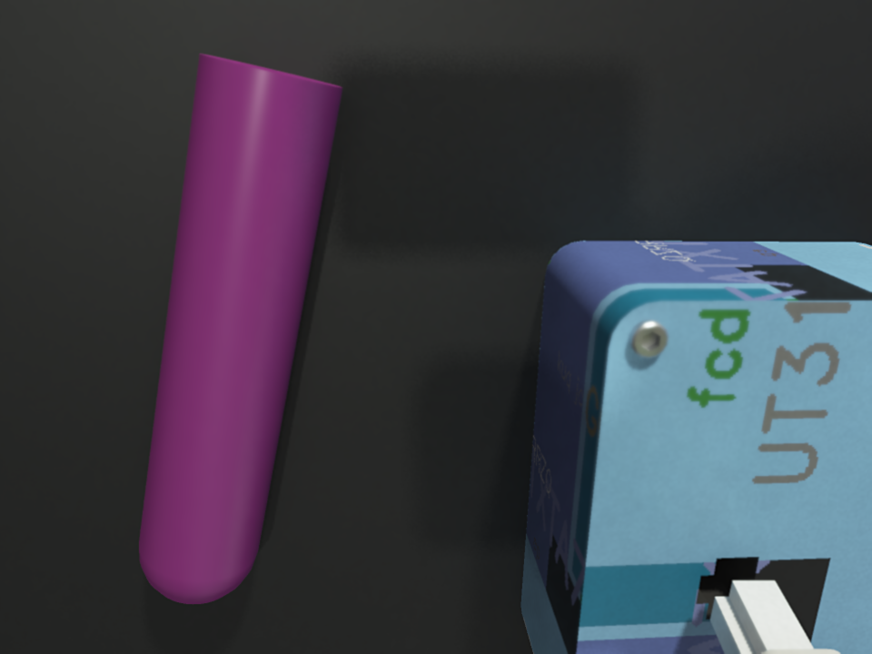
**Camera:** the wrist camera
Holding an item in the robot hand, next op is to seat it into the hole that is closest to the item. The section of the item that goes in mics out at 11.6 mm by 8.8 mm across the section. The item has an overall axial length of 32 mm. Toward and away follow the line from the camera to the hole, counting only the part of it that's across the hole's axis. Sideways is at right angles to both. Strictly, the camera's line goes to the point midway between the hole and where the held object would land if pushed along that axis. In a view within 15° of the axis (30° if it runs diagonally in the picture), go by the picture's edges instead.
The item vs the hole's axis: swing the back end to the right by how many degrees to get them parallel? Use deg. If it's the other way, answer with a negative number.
7
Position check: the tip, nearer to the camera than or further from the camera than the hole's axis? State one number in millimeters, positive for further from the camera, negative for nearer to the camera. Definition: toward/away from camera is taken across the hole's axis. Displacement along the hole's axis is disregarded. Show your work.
Tip at [746, 607], hole at [732, 588]
Gap along the axis ≈ 5.0 mm
Pushed straight in, it lands at [731, 586]
Its miss has a component of 1.6 px nearer to the camera
Scale that way ≈ 4.72 px/mm
Offset = 1.6 / 4.72 = 0.3 mm
Final answer: -0.3
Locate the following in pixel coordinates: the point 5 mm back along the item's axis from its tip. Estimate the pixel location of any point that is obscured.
[759, 632]
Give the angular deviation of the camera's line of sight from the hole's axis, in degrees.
46
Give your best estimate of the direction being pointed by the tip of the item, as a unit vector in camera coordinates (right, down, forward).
[0.00, -0.42, 0.91]
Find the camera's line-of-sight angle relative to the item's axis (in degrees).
50
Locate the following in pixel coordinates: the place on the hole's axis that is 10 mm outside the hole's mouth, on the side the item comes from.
[762, 631]
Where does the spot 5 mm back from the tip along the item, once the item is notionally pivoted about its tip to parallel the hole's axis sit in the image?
[762, 629]
